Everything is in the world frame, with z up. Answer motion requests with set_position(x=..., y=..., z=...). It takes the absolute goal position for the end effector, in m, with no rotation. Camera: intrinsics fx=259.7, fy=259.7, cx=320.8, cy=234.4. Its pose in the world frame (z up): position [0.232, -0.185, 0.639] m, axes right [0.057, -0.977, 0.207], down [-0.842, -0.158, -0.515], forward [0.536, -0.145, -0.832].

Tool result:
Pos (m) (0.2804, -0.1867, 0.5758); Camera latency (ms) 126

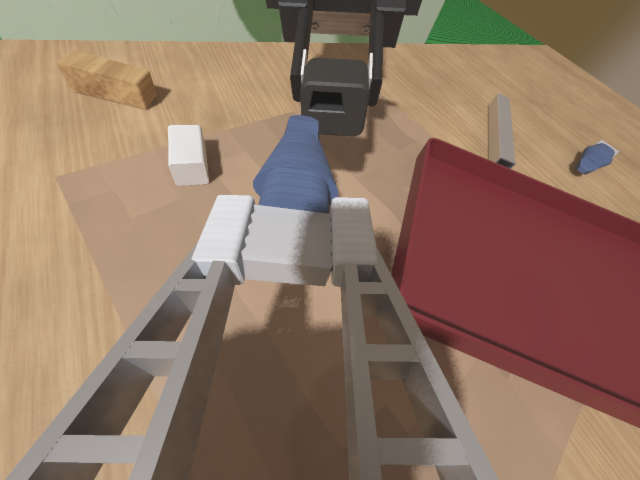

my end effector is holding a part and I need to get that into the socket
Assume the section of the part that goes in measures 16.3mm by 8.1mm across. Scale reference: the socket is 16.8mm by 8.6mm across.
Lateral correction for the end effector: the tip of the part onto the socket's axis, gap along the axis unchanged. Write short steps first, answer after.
Now at (0.2804, -0.1867, 0.5758)
Move by (0.0001, -0.0090, 0.0058)
x: 0.2804 + 0.0001 = 0.2805
y: -0.1867 - 0.0090 = -0.1957
z: 0.5758 + 0.0058 = 0.5816
Final answer: set_position(x=0.2805, y=-0.1957, z=0.5816)
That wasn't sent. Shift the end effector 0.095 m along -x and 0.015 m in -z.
set_position(x=0.1854, y=-0.1867, z=0.5608)
